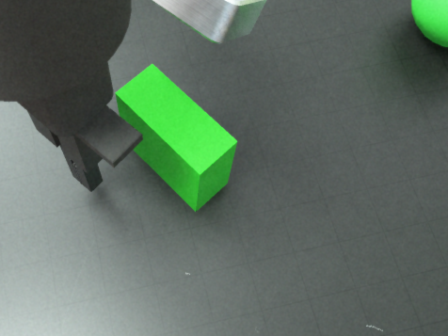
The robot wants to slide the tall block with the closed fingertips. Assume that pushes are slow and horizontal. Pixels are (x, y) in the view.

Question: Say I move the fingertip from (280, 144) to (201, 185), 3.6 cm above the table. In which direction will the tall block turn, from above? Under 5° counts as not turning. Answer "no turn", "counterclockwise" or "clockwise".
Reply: clockwise
